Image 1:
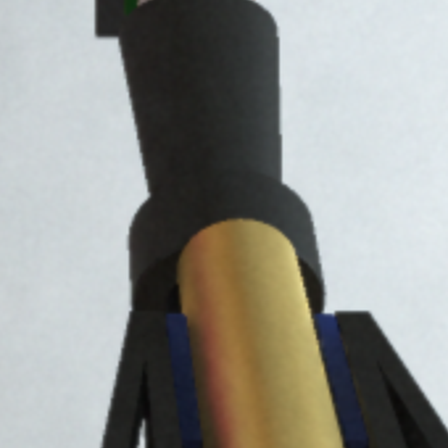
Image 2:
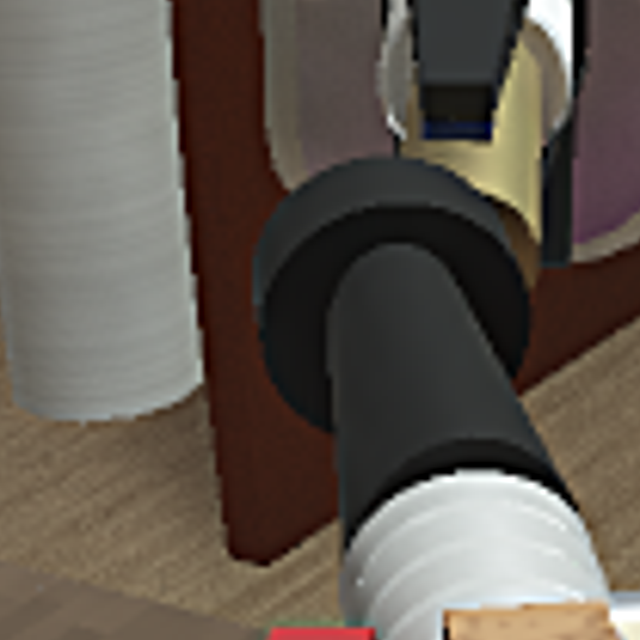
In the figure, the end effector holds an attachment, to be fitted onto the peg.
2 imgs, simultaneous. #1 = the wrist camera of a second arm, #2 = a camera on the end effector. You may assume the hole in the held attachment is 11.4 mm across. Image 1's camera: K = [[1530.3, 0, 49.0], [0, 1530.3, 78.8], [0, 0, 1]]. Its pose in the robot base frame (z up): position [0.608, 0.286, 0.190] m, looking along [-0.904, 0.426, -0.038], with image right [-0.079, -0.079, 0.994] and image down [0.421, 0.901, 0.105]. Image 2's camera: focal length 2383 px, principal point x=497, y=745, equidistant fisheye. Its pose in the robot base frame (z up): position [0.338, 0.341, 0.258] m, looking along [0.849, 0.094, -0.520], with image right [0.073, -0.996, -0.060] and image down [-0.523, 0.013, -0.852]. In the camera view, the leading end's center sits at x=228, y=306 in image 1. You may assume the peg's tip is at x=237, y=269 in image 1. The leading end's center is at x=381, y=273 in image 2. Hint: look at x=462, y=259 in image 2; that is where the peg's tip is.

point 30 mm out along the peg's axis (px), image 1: x=206, y=103
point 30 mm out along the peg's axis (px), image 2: x=447, y=471
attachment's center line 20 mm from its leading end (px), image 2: x=418, y=405
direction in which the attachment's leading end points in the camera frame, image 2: [-0.15, -0.58, 0.80]
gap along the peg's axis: 2.0 mm
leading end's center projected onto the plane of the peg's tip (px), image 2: x=382, y=261
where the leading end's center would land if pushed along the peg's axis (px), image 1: x=230, y=319
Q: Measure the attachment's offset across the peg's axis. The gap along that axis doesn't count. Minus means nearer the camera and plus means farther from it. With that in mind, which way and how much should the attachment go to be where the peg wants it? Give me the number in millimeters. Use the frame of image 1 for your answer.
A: -5.3 mm
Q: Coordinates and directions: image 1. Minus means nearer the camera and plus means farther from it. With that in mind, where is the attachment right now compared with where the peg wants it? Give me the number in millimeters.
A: +5.3 mm
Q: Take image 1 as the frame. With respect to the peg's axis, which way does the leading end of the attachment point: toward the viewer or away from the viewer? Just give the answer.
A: away
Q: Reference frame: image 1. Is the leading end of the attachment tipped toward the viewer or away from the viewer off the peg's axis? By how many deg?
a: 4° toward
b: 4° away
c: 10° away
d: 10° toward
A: c
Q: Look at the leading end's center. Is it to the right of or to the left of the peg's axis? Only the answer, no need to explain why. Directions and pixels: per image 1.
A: left
